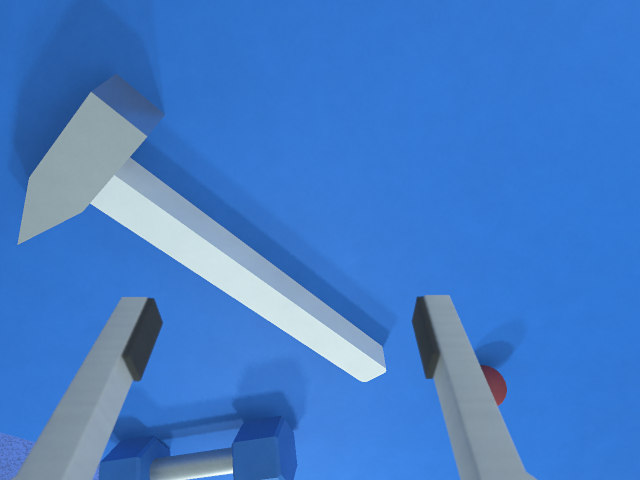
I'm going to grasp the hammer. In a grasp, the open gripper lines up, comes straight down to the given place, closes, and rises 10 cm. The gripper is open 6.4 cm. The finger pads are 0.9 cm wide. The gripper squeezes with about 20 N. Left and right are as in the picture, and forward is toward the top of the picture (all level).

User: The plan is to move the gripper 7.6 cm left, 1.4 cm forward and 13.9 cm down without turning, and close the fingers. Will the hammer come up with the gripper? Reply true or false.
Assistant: false

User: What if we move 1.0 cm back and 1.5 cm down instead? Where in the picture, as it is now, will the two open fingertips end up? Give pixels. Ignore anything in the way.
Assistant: (183, 296) and (399, 294)

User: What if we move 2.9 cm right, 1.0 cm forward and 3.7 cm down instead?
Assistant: (283, 197) and (488, 196)
